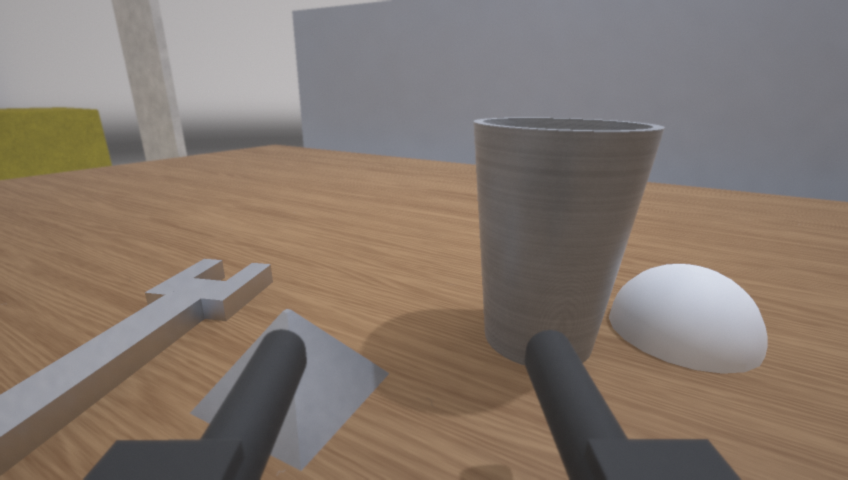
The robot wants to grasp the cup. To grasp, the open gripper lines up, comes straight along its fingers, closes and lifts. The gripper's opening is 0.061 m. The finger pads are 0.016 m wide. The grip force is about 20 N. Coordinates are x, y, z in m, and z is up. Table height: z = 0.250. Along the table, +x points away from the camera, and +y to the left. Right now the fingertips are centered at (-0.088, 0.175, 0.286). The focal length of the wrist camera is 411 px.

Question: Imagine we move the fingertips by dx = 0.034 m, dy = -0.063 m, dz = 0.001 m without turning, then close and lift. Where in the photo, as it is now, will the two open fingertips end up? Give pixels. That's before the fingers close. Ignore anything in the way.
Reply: (508, 295) and (677, 295)

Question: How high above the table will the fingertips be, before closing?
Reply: 0.037 m

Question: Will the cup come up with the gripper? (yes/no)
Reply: no

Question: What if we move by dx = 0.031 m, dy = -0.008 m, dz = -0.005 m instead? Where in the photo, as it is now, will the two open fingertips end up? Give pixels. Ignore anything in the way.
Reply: (353, 310) and (524, 311)

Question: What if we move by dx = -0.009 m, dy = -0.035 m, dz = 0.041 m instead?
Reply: (438, 220) and (704, 222)

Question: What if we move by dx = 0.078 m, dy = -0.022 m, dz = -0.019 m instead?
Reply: (400, 288) and (528, 289)

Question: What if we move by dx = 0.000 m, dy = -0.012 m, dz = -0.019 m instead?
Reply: (355, 406) and (560, 406)

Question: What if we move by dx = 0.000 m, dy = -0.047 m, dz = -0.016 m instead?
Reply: (471, 399) and (676, 399)

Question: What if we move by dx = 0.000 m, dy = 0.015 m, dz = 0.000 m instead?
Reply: (255, 351) and (472, 351)

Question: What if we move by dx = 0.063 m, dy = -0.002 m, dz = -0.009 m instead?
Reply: (353, 282) and (494, 283)

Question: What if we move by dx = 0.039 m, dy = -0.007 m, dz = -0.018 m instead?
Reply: (357, 330) and (516, 331)
